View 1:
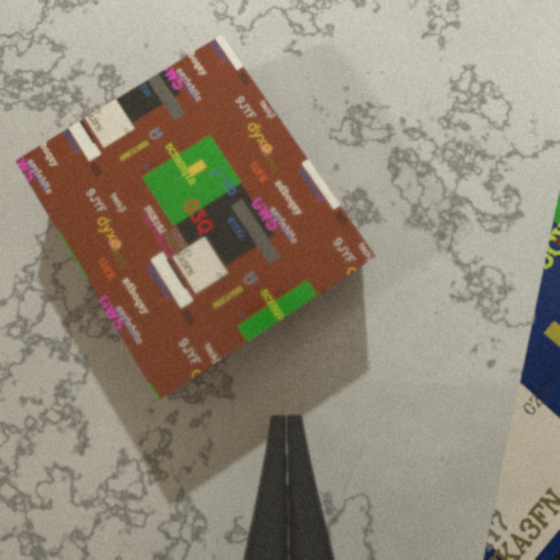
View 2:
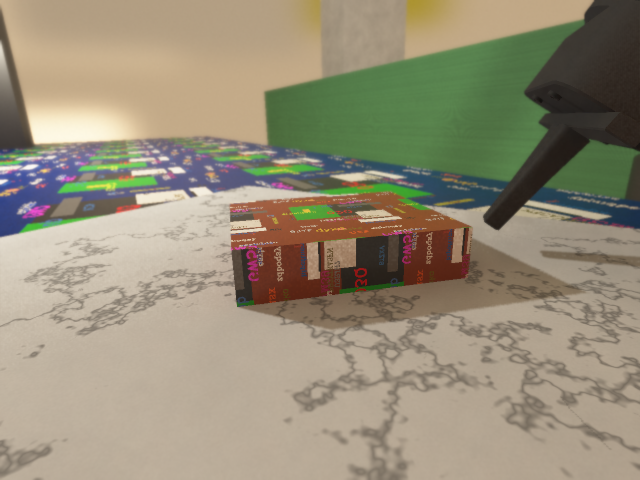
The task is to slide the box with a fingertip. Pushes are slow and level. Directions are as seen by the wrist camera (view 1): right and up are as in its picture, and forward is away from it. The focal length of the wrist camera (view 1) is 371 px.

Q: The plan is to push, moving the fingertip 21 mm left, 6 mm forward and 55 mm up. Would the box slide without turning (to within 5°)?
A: Yes.

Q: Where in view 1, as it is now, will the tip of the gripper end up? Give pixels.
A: (221, 247)
